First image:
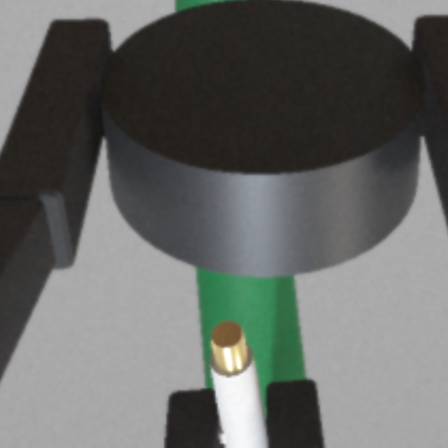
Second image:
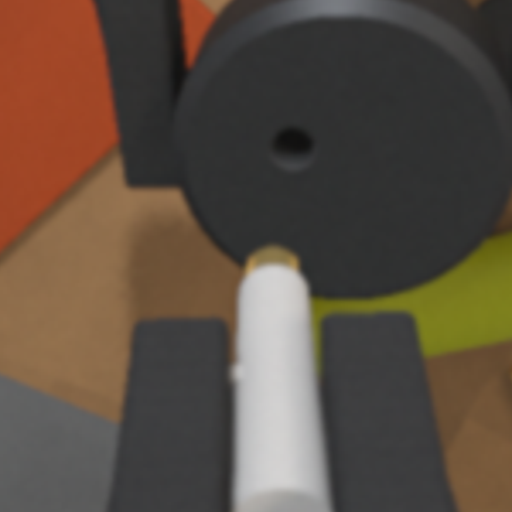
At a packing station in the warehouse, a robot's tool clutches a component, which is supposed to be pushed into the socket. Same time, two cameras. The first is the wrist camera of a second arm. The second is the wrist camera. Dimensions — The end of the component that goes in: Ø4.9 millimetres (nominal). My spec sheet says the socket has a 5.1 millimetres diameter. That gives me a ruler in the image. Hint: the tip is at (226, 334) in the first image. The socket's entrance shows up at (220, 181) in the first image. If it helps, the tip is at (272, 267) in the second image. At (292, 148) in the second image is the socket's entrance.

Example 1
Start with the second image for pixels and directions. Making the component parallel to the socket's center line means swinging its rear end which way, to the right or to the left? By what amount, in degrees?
left, 6°
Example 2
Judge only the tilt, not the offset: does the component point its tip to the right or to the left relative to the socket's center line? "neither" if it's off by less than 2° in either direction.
left
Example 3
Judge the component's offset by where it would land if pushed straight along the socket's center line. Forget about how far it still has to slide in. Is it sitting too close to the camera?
Yes
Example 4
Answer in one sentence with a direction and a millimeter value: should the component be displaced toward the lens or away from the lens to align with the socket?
It should be displaced 0.7 mm away from the lens.
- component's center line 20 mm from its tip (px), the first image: (244, 426)
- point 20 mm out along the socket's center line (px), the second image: (277, 235)
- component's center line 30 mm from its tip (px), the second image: (279, 475)
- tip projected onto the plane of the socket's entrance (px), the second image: (293, 143)
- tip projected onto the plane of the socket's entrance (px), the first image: (221, 184)
